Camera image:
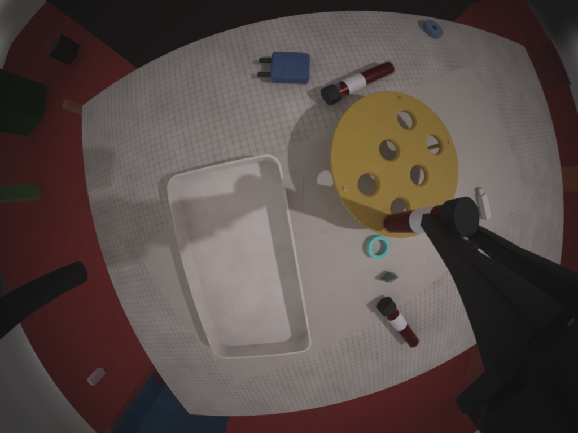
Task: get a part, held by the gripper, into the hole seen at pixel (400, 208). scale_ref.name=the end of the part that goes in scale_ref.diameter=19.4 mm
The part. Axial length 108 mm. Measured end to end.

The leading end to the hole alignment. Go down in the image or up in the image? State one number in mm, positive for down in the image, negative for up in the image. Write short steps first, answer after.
Leading end at (390, 223), hole at (400, 208)
Gap along the axis ≈ 8.0 mm
Pushed straight in, it lands at (386, 222)
Its miss has a component of 16.4 px down in the image
Scale that way ≈ 0.96 px/mm
Offset = 16.4 / 0.96 = 17.1 mm
=> -17.1

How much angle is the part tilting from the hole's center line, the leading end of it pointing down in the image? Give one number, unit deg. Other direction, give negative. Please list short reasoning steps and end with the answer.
Leading end at (390, 223)
50 mm back along its center line: (416, 221)
If it were straight, that would be at (416, 231)
The difference has a component of 10.5 px up in the image
At about 1.26 px/mm, that's 10.5 / 1.26 = 8.3 mm
Its tail end leans asin(8.3 / 50) = 10° that way, so its leading end points down in the image
=> 10

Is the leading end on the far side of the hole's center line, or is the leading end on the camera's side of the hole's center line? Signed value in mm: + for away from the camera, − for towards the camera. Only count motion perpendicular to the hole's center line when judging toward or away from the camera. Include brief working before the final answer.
Leading end at (390, 223), hole at (400, 208)
Gap along the axis ≈ 8.0 mm
Pushed straight in, it lands at (386, 222)
Its miss has a component of 10.1 px towards the camera
Scale that way ≈ 0.83 px/mm
Offset = 10.1 / 0.83 = 12.2 mm
=> -12.2
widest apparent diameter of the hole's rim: 21 px
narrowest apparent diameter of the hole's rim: 18 px
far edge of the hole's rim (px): (408, 210)
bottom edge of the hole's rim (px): (397, 219)
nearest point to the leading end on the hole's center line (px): (403, 209)
